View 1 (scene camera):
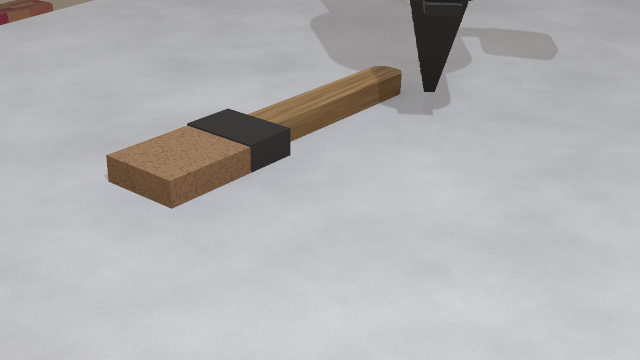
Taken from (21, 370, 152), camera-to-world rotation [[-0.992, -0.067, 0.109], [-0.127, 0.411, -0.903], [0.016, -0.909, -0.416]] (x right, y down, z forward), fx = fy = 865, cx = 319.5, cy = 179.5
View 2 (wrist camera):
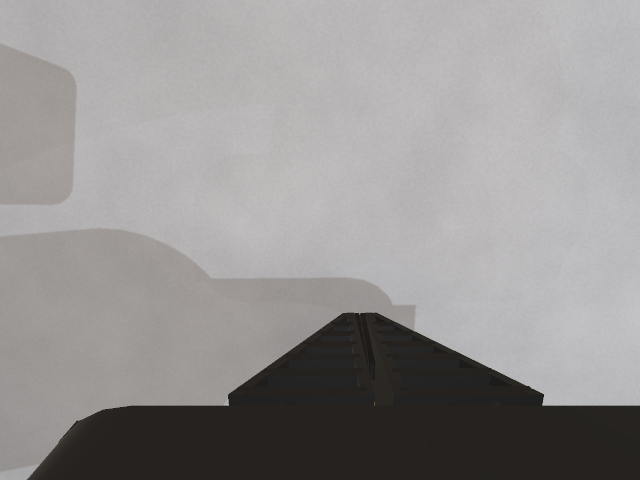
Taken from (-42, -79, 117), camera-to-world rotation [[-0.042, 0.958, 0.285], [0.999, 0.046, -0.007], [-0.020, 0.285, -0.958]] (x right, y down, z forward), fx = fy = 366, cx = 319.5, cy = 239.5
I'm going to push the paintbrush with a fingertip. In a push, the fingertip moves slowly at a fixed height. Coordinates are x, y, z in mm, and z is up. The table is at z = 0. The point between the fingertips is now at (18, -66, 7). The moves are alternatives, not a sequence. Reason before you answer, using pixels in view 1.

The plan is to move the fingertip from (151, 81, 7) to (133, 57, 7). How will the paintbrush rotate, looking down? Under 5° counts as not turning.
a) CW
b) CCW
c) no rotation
Center of mass: (263, 130)
Path: (77, 191) to (142, 169)
The line of the push goes through the center of mass.
That leaves almost no lever to turn it.
Answer: c

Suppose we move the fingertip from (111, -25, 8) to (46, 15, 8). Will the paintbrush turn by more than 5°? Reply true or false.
Center of mass: (263, 130)
Path: (236, 102) to (360, 140)
Looking along the push, its line passes 15 mm left of the center of mass.
Pushing on the left turns it clockwise.
Answer: true
